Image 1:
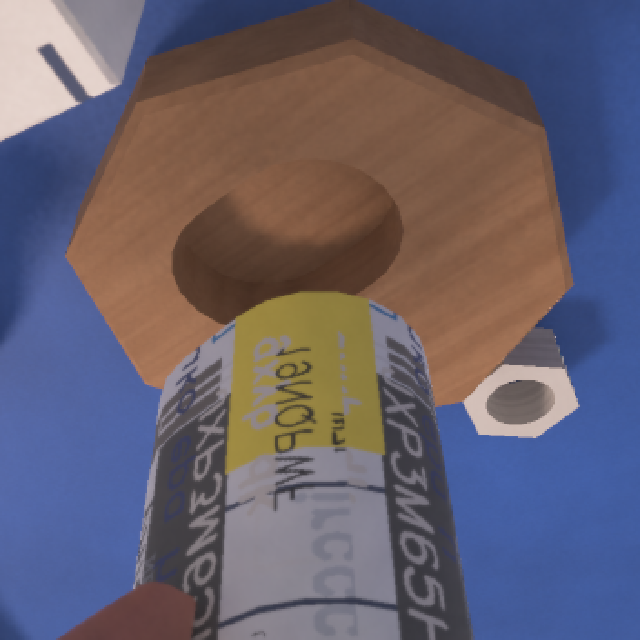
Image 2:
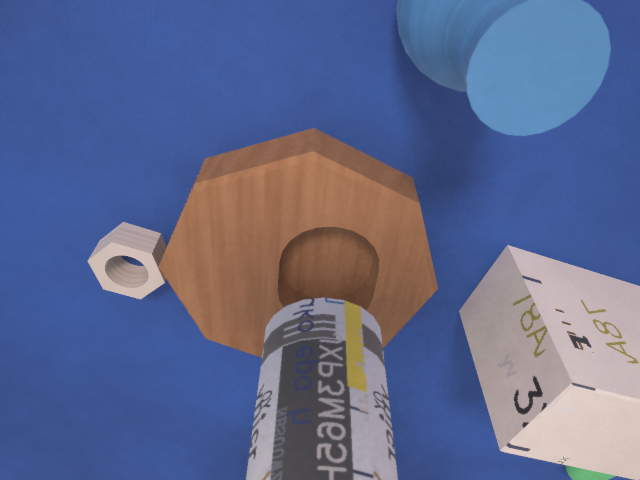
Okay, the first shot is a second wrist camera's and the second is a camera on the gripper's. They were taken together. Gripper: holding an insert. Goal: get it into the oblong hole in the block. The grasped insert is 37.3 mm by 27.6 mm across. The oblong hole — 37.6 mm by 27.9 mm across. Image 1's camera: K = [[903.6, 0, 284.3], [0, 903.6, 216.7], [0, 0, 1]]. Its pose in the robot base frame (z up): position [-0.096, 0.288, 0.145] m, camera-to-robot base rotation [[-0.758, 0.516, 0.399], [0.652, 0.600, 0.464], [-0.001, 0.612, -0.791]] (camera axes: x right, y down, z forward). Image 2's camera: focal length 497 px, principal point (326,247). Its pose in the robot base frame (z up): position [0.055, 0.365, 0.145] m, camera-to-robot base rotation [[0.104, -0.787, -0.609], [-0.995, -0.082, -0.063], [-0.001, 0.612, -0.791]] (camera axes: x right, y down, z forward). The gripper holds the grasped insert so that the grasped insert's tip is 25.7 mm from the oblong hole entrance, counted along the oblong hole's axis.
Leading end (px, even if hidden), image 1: (291,383)
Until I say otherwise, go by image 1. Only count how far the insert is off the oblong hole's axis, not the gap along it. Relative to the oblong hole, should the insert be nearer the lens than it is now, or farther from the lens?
Nearer
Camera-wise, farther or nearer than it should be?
Farther
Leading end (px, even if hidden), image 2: (323,350)
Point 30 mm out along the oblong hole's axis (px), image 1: (285,404)
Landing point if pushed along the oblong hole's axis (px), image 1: (290,256)
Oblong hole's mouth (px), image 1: (285,252)
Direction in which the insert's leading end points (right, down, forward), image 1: [0.00, -0.61, 0.79]
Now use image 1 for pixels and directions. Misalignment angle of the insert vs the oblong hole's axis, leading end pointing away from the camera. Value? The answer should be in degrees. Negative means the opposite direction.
0.0
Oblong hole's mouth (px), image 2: (327,280)
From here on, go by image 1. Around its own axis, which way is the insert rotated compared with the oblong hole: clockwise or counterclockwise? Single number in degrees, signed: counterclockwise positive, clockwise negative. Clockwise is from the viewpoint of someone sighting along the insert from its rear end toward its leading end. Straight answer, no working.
5.4
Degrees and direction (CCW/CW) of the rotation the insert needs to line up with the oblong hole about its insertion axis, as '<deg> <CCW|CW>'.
5.4 CW
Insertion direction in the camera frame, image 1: [0.00, -0.61, 0.79]
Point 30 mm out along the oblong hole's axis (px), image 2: (327,364)
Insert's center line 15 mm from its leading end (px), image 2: (322,403)
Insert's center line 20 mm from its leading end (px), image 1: (291,516)
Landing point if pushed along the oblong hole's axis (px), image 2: (323,280)
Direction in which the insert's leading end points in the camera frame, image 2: [0.00, -0.61, 0.79]
